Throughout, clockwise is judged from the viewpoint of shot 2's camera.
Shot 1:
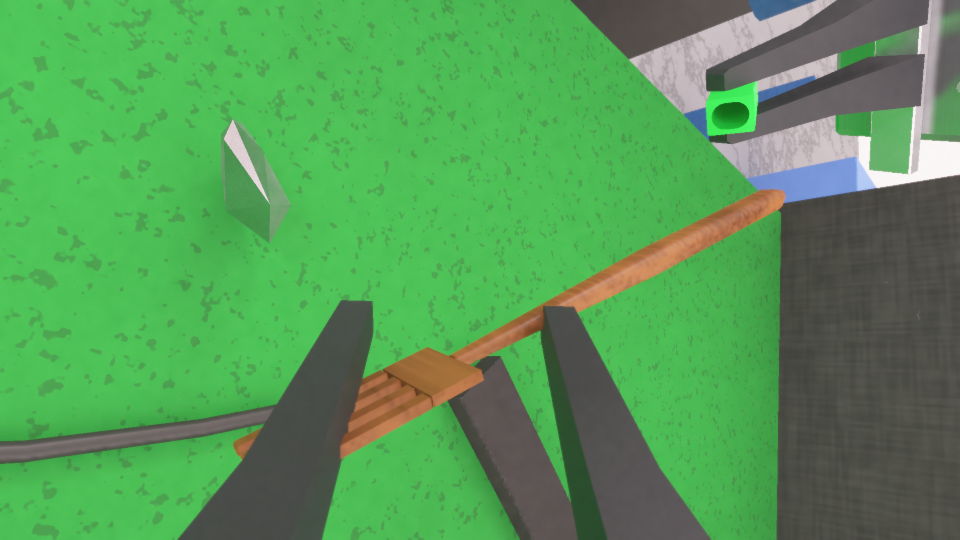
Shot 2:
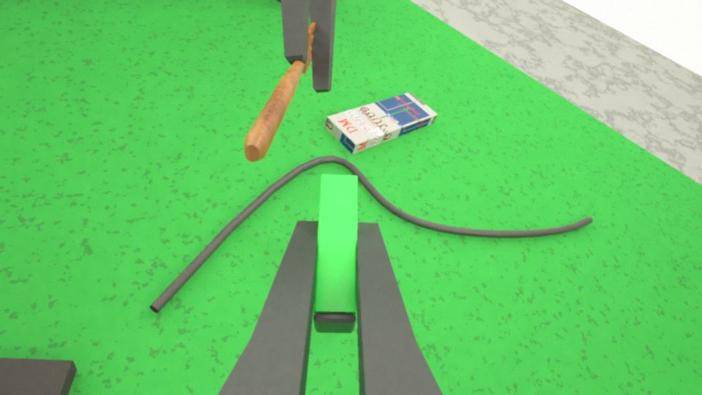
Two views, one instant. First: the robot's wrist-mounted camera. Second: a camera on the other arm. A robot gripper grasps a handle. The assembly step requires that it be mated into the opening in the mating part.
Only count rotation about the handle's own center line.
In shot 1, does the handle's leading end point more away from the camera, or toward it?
Away
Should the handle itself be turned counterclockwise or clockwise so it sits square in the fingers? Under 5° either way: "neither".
Counterclockwise
